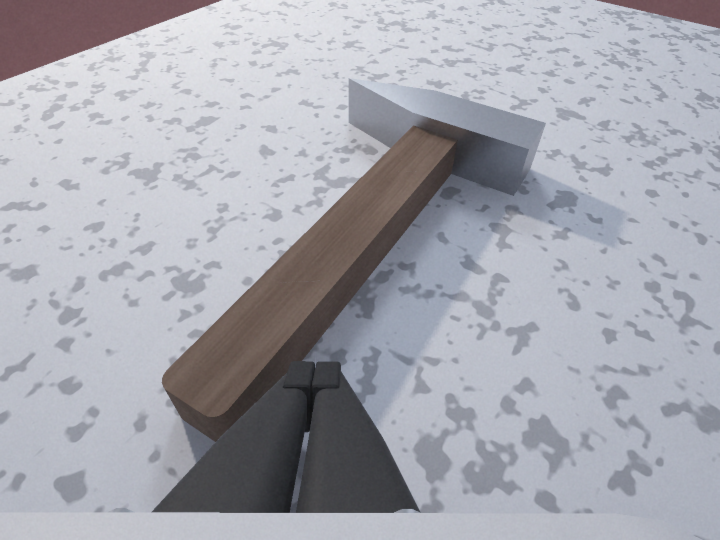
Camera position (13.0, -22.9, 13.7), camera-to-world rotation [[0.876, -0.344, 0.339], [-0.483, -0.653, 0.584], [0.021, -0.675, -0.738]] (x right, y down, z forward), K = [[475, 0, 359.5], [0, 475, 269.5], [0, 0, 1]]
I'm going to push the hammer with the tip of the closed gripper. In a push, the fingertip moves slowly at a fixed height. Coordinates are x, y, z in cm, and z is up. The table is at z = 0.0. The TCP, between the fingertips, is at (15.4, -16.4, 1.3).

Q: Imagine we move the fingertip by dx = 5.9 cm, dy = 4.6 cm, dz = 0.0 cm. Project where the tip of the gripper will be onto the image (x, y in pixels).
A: (402, 223)

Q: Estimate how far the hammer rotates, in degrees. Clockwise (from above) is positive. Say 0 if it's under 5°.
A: 0

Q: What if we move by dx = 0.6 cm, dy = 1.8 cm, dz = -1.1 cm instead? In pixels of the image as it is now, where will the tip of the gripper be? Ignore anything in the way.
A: (309, 349)
